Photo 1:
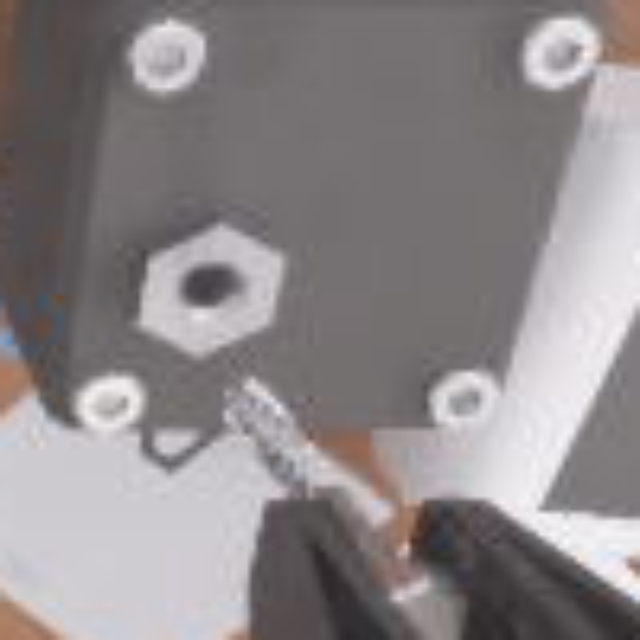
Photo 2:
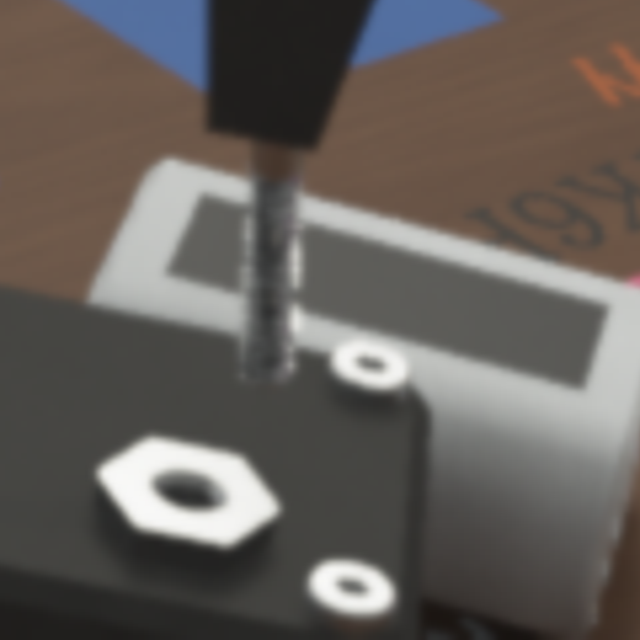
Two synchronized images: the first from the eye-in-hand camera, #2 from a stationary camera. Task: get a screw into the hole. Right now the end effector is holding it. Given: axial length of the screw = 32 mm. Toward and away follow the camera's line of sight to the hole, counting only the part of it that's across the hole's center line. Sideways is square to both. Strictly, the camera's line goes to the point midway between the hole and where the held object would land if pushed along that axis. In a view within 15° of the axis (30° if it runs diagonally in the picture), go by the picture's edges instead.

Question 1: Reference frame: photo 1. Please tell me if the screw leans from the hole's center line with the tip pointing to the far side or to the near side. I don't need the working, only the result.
far side

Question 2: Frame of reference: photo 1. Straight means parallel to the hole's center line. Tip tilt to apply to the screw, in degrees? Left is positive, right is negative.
-4.1°

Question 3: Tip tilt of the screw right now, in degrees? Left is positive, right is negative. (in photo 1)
+4.1°

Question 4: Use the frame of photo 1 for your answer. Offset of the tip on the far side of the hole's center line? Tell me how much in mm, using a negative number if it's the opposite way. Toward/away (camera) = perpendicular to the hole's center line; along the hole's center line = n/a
3.0

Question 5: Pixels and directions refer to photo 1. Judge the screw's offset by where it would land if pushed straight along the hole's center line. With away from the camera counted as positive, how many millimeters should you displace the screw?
-3.0 mm
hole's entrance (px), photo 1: (210,291)
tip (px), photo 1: (244,401)
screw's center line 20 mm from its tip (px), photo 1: (343,529)
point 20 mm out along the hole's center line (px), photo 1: (295,428)
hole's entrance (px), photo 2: (189,490)
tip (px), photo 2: (265,374)
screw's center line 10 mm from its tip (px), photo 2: (271,254)
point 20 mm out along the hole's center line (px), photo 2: (237,257)
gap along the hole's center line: 11.1 mm
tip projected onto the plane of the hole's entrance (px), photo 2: (238,502)
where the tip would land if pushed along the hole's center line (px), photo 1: (201,328)
